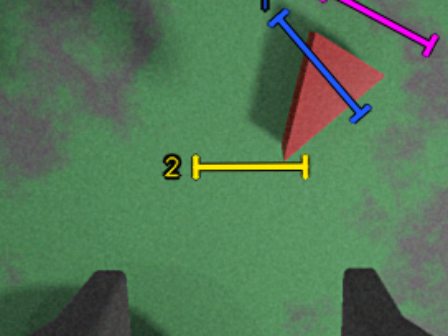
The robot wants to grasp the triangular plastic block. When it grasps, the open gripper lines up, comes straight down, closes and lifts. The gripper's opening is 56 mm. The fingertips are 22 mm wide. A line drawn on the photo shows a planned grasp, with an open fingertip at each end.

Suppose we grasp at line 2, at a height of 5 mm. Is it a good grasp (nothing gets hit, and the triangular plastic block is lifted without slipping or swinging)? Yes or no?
No
